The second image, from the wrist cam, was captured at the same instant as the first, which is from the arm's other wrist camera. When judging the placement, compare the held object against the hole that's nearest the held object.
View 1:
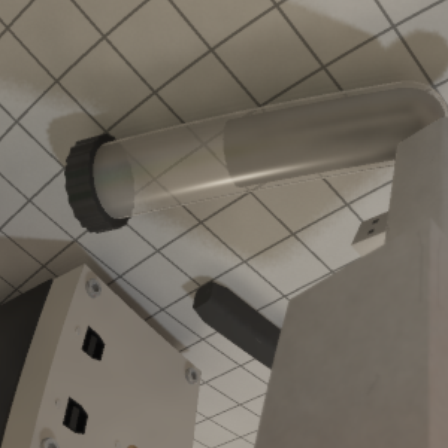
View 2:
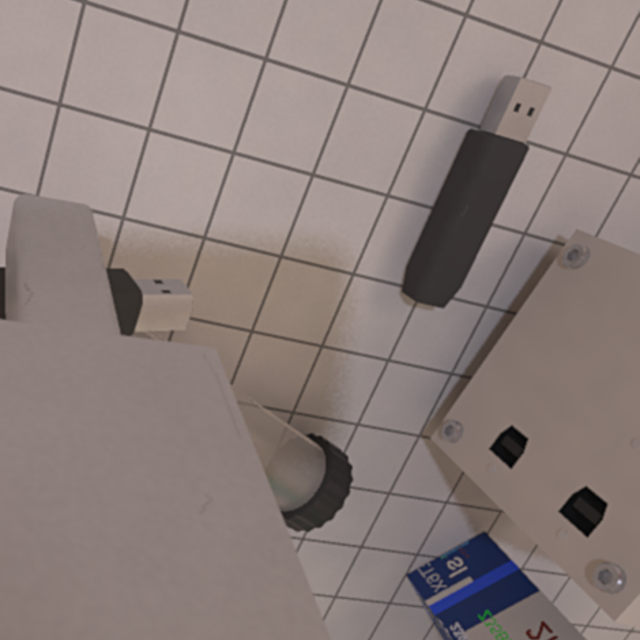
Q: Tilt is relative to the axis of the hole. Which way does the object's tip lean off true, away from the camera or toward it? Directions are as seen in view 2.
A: Away
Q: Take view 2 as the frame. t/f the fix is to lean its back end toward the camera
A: false
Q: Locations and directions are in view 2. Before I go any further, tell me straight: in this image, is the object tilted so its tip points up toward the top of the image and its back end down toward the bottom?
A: Yes
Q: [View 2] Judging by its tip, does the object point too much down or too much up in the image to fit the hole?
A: up
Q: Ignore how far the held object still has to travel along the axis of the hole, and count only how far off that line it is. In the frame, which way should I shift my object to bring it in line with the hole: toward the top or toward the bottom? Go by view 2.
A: bottom
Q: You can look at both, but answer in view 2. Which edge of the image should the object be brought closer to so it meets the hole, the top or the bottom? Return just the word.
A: bottom
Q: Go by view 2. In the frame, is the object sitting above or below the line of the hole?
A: Above
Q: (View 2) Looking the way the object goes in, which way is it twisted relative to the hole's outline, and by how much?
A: Clockwise, 9°
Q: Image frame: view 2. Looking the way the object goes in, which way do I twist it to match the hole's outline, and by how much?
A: Counterclockwise, 9°
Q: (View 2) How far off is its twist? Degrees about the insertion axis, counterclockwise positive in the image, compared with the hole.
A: -9
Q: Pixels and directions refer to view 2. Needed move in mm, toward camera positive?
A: 1 mm
